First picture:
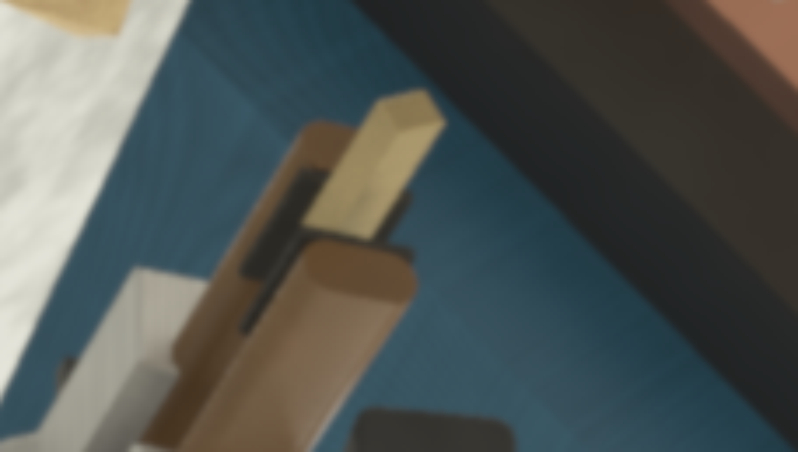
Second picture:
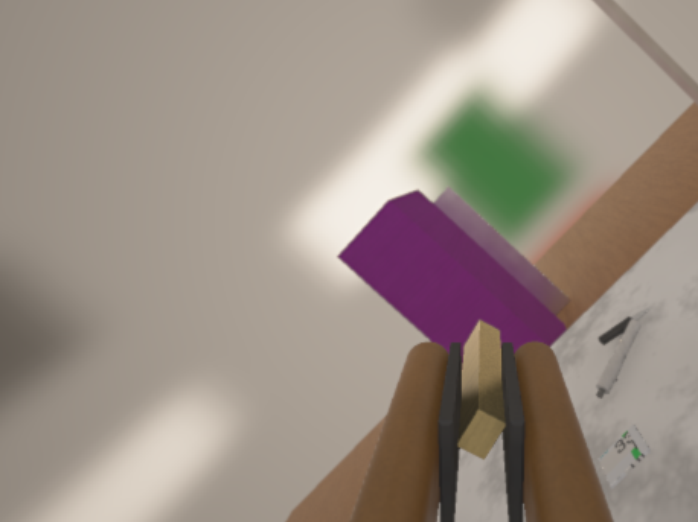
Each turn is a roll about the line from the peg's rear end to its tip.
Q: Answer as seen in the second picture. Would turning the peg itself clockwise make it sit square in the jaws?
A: no

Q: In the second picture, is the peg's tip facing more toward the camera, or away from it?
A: away
